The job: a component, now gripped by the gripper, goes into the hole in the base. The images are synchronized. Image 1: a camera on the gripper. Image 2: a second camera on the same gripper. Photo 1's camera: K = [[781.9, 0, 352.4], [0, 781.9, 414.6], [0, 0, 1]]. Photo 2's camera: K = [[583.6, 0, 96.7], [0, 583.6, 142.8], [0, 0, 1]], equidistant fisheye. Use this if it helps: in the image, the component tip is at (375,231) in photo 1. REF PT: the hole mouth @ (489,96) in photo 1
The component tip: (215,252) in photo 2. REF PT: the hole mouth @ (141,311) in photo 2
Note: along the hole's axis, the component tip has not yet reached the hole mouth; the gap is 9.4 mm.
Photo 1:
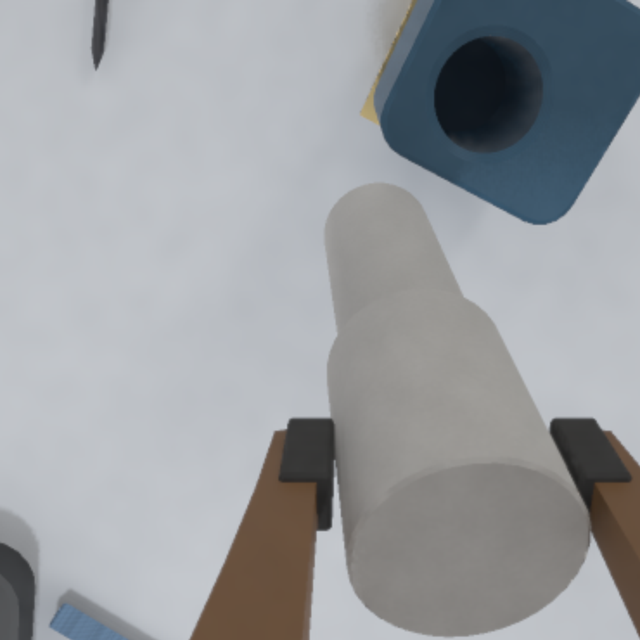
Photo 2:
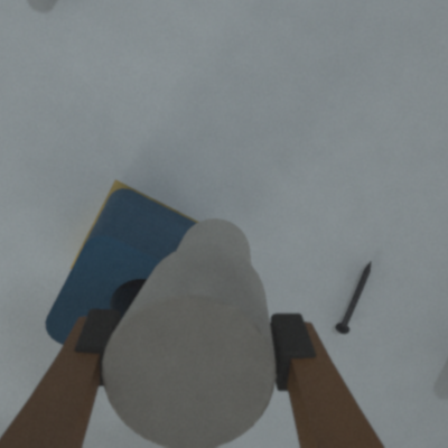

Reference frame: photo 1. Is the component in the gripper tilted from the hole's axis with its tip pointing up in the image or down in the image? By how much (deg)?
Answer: Up, 9°
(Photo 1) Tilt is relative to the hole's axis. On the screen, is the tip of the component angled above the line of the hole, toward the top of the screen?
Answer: Yes
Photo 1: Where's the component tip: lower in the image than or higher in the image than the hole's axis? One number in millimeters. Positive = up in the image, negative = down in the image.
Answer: -26.6
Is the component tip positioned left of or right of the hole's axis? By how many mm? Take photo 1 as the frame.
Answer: Left, 24.3 mm
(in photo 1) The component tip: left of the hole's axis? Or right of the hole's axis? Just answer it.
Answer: Left
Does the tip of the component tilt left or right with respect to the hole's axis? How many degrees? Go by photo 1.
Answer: Left, 5°
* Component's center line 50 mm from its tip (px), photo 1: (408,343)
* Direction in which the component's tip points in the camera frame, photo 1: [-0.08, -0.56, 0.82]
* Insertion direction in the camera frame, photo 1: [0.00, -0.43, 0.90]
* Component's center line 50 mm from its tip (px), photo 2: (206,294)
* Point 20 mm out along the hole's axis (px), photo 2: (136,338)
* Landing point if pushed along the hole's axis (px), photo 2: (214,242)
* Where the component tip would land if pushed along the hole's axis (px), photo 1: (374,222)
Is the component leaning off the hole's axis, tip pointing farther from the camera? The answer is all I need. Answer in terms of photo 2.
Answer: Yes
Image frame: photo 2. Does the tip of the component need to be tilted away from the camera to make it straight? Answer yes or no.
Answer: no
